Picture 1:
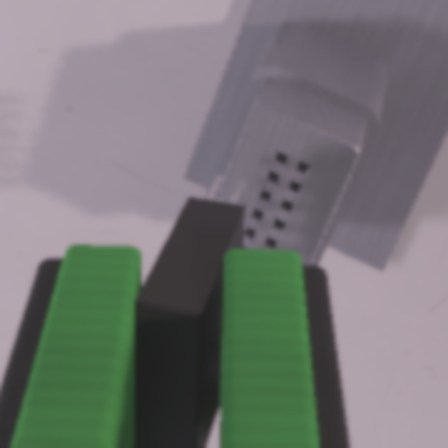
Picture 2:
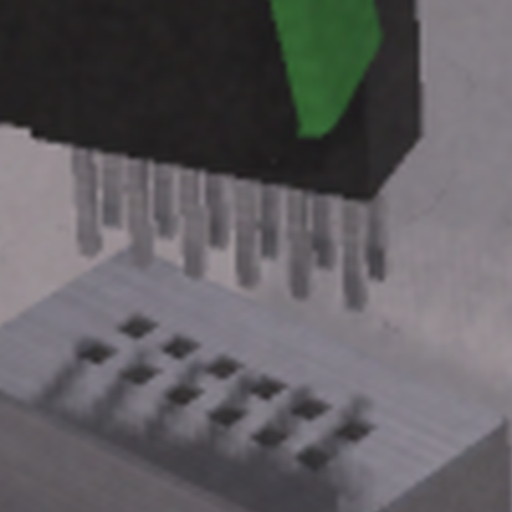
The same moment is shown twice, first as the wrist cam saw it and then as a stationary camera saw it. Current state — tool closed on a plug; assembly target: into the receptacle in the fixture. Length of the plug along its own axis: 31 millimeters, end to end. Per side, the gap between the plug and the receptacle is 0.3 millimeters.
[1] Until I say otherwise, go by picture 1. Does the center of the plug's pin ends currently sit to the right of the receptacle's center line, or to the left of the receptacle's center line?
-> left
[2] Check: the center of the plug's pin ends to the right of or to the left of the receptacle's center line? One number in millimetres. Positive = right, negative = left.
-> -4.6
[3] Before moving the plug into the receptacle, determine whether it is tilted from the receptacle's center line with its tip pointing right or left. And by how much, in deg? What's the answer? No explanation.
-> 0.1° right
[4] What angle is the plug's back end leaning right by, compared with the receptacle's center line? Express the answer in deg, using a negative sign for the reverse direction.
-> -0.1
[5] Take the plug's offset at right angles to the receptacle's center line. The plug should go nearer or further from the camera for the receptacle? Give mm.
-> Nearer, 2.9 mm.
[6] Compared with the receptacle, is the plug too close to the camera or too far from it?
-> Too far
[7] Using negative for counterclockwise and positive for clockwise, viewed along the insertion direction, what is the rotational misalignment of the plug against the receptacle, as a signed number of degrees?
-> -17.9°
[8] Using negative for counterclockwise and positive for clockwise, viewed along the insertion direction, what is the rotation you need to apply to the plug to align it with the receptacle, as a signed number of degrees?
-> +17.9°
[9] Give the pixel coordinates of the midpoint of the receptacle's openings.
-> [271, 211]
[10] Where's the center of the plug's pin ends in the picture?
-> [229, 234]
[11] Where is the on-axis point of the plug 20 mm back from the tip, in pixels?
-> [192, 325]
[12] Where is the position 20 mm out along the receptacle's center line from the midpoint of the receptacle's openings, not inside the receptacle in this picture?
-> [243, 294]
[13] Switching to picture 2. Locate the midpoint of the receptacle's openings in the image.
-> [224, 389]
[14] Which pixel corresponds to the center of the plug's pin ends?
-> [234, 263]
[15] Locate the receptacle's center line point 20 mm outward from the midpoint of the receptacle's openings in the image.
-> [211, 105]
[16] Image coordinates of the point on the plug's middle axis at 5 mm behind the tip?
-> [230, 193]
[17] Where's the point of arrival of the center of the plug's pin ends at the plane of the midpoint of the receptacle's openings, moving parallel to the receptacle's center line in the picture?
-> [237, 339]
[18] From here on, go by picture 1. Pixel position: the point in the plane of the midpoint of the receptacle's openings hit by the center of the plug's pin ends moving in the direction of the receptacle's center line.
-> [238, 214]
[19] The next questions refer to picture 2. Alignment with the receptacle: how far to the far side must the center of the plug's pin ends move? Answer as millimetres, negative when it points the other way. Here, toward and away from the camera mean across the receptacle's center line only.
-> -5.4
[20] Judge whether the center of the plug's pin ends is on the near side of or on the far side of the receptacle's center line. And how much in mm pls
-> 5.4 mm to the far side
